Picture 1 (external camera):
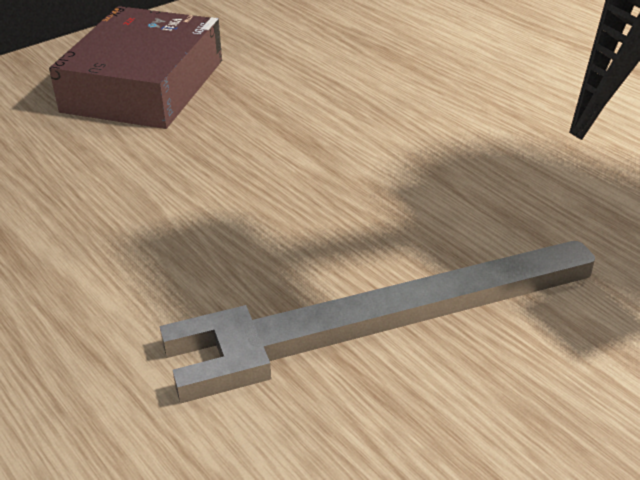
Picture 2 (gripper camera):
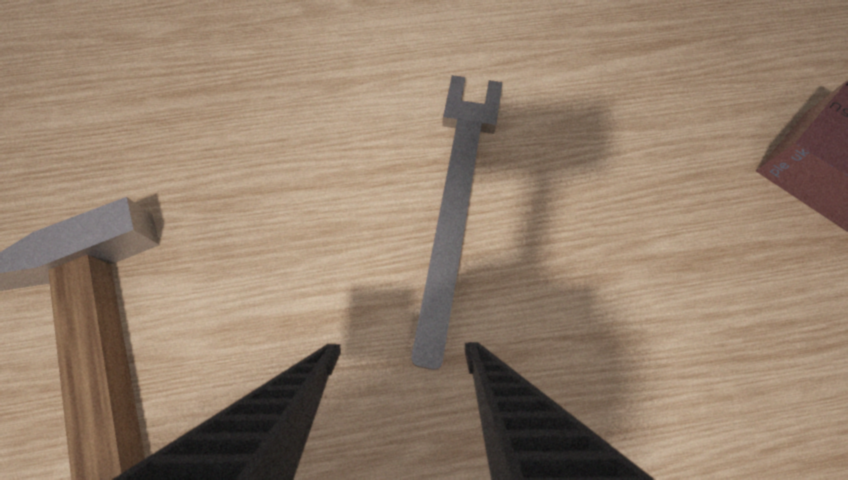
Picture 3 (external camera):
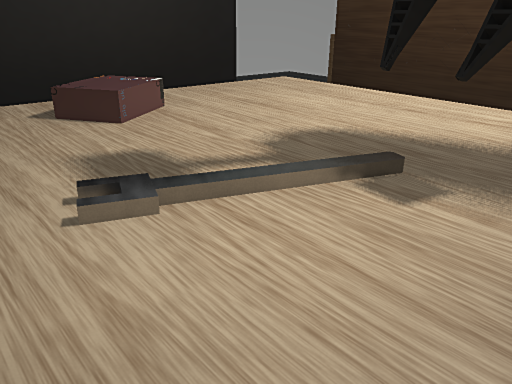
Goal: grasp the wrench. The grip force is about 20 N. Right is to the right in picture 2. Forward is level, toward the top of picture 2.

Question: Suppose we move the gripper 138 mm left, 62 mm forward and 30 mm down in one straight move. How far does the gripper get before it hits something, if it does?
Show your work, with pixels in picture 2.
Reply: Path of the gripper's tip: [402, 347] to [152, 237]
Height above the table: 64 mm to 35 mm
Nothing is in the way.
Answer: All the way

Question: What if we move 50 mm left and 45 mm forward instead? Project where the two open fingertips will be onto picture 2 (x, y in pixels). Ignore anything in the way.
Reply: [239, 246] and [350, 245]
